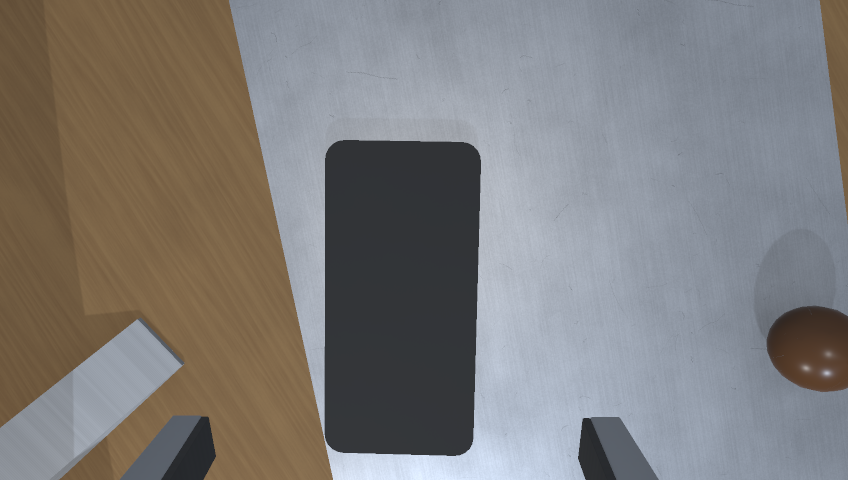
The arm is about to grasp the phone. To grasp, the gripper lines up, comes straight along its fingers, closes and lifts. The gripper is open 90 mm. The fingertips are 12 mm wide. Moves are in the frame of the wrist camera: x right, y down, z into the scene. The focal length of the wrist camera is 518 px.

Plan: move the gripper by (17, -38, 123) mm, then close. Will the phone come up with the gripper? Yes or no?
No
